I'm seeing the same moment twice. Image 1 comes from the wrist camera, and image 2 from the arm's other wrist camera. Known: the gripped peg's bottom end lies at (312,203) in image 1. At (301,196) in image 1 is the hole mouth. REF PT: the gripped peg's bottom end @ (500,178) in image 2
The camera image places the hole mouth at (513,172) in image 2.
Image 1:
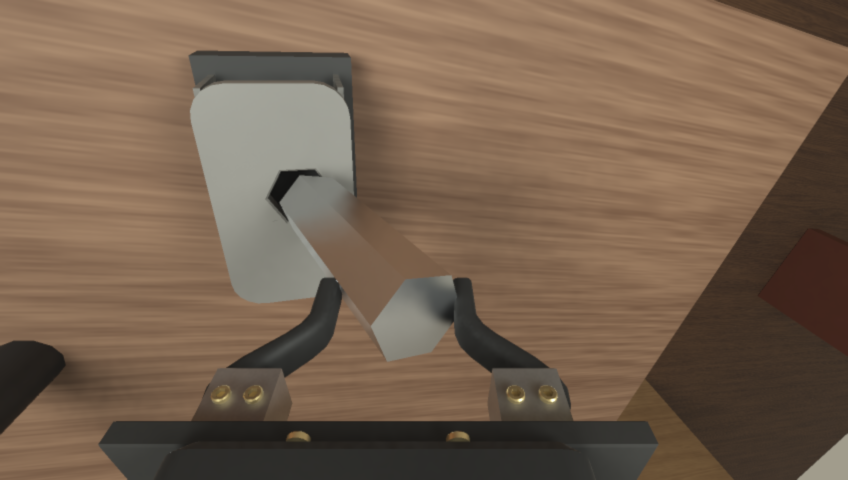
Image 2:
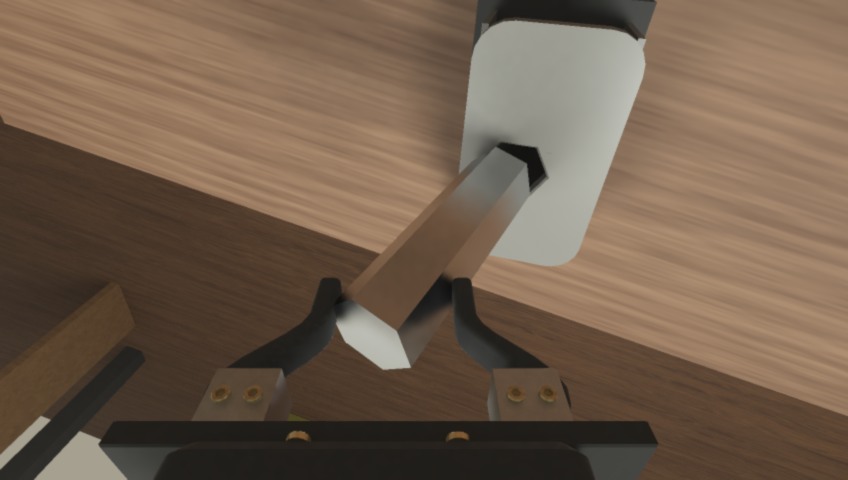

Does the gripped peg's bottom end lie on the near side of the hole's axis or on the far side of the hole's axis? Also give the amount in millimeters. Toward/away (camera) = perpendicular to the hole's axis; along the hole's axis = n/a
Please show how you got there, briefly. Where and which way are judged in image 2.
Image 2: leading end at (500,178), hole at (513,172)
Image 1: leading end at (312,203), hole at (301,196)
Let g be the gap along the axis, d the offset away from image 2's camera, and s the offset to the right in image 2
s ≈ -5.9 mm
In image 2 it looks 3.7 mm out along the axis: 0.47 g + 0.88 d + 0.03 s = 3.7
In image 1 it looks 3.4 mm out along the axis: 0.43 g - 0.9 d + 0.12 s = 3.4
Solving: g = 8.9 mm, d = -0.3 mm
Final answer: 0.3 mm to the near side

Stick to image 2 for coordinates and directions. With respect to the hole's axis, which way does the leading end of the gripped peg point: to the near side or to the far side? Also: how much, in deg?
4 deg to the near side

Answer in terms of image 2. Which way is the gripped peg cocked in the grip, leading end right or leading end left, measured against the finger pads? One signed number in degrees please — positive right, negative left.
31

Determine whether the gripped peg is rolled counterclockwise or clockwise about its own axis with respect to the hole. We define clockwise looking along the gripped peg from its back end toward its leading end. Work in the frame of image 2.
Clockwise

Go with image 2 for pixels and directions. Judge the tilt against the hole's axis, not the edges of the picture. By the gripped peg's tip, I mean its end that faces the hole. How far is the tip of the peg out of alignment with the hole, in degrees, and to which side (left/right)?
17 degrees, right

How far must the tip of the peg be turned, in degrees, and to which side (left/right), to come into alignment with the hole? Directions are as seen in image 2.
17 degrees, left

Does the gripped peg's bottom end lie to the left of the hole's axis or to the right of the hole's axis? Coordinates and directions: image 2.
Left

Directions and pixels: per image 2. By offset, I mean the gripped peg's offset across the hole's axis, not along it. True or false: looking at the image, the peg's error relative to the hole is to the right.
False
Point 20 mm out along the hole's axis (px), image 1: (300,214)
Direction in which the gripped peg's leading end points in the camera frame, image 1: [-0.52, -0.38, 0.76]
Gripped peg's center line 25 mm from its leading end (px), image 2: (478,203)
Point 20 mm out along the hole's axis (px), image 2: (510,191)
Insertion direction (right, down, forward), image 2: [0.25, -0.58, 0.77]
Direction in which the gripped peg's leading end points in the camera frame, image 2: [0.52, -0.56, 0.64]
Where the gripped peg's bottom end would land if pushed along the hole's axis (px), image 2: (501,169)
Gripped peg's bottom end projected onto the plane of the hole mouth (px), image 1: (312,196)

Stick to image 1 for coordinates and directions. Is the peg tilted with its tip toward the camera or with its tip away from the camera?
It's tilted 6° with its tip away from the camera.

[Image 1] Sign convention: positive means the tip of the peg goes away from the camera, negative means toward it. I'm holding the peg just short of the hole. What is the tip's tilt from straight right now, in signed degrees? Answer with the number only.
6

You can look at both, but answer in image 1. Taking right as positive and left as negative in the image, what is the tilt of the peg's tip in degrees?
-16°

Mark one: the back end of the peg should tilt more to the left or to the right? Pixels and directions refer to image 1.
left

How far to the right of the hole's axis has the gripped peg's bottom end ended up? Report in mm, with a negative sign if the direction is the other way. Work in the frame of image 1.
5.9

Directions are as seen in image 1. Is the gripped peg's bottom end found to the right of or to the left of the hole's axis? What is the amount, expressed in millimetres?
5.9 mm right
